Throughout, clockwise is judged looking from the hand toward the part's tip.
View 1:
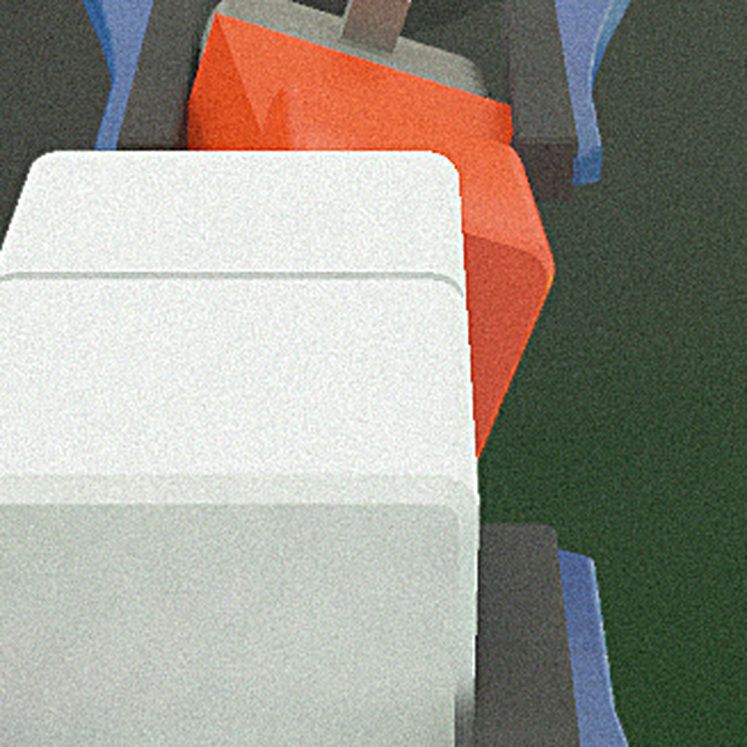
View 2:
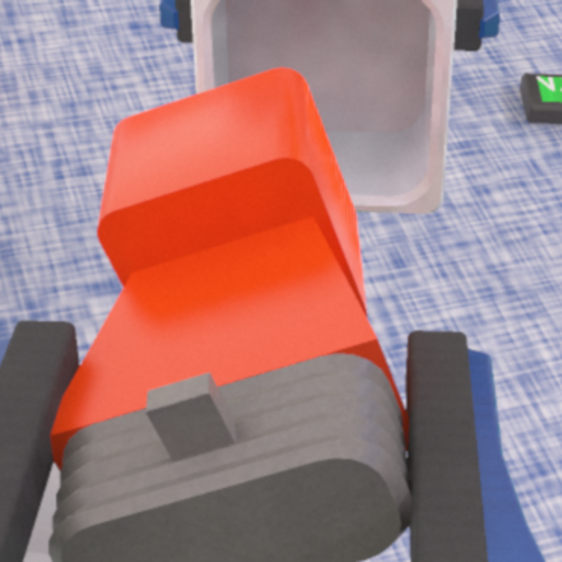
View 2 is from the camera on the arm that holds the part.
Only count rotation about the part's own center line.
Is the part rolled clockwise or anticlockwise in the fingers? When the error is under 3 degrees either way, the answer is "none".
Anticlockwise
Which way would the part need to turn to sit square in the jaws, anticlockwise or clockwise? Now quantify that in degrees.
Clockwise, 19 degrees
